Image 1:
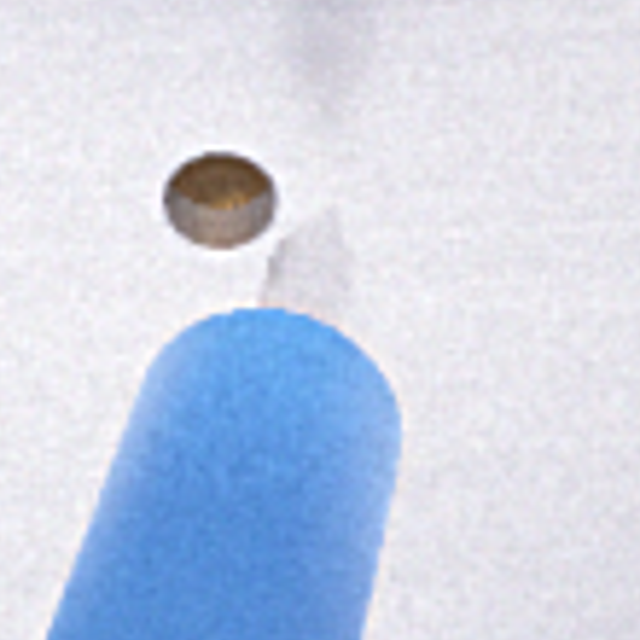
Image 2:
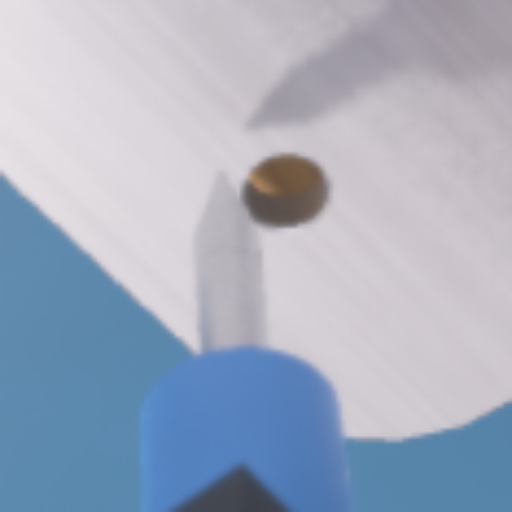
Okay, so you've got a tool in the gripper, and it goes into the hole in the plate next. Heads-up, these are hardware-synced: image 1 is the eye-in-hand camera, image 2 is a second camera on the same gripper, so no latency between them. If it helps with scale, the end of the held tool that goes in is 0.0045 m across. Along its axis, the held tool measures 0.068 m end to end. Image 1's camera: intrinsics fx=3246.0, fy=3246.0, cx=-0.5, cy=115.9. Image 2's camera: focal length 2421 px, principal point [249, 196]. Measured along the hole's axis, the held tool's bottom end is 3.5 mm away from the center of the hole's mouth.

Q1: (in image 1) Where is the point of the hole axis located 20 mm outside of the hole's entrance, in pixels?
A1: [215, 409]

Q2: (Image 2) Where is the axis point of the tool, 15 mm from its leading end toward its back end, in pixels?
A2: [233, 325]

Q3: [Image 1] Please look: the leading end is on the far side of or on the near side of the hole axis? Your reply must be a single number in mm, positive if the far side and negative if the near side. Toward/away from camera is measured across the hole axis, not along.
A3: -1.4

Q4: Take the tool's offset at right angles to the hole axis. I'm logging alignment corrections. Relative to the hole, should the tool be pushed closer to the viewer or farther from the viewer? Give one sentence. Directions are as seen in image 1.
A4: It should be pushed farther from the viewer.

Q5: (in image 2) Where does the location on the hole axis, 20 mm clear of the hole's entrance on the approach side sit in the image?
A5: [302, 354]

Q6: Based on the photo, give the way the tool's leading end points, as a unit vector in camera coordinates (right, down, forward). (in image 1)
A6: [0.21, -0.39, 0.90]

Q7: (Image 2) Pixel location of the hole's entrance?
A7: [286, 193]

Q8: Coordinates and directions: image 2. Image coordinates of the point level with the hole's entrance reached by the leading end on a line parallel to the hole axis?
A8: [219, 150]

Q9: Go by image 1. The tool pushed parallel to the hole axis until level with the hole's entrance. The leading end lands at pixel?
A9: [328, 180]

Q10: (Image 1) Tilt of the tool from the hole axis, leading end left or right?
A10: Right

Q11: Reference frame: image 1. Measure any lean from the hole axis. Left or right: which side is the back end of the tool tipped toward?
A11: Left

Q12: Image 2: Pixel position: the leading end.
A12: [221, 175]

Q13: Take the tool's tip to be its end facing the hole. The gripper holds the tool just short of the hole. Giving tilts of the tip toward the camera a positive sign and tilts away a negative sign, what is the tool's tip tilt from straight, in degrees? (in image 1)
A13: -5°

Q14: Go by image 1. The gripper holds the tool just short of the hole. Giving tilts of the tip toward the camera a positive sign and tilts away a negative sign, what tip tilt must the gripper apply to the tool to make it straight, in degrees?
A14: +5°

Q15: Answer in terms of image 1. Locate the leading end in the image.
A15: [330, 213]

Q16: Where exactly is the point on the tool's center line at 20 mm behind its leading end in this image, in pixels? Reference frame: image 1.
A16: [277, 393]

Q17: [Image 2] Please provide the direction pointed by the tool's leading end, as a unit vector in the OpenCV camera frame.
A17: [-0.06, -0.64, 0.77]

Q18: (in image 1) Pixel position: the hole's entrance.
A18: [219, 204]
